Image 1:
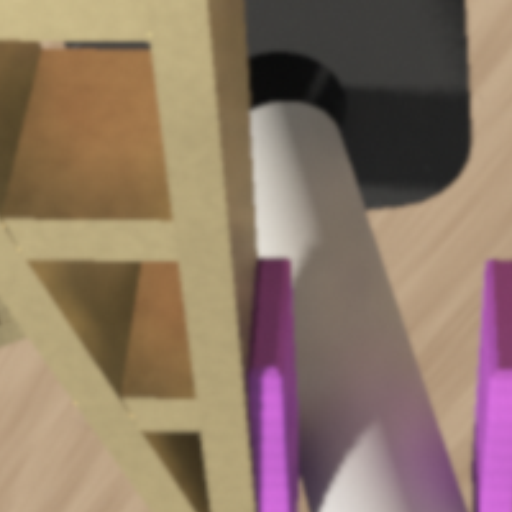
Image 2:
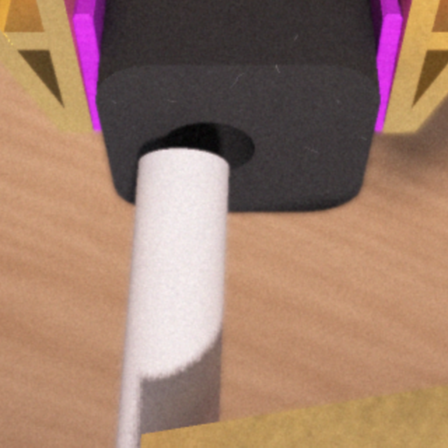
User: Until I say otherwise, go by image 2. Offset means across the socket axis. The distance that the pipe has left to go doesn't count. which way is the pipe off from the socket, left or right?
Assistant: left
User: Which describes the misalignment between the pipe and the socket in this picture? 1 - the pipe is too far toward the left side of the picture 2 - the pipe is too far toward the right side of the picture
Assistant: 1
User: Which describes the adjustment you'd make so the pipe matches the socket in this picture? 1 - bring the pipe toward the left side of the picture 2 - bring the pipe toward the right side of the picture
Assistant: 2
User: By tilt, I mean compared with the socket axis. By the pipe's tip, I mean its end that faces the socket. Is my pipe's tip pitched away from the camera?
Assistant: No.
